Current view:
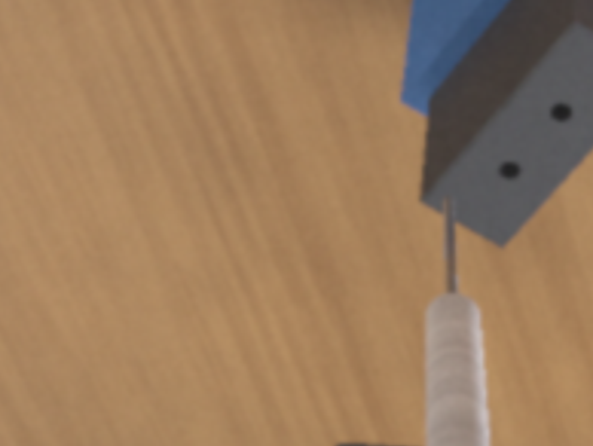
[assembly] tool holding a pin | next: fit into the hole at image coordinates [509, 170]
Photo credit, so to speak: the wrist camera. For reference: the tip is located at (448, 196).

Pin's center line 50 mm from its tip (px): (454, 364)
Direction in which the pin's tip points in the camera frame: [0.01, -0.20, 0.98]
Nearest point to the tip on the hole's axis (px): (509, 202)
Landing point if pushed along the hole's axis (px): (450, 164)

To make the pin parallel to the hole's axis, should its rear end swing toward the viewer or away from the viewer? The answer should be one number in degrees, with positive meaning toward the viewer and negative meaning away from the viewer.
-16

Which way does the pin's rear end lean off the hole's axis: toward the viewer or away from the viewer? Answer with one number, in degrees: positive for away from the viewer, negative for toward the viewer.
-16

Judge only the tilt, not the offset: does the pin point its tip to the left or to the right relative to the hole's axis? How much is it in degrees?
Left, 3°

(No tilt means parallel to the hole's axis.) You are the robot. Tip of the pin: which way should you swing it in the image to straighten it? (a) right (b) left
a

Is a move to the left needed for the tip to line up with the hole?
No

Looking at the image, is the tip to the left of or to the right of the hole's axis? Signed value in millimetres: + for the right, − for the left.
-9.4
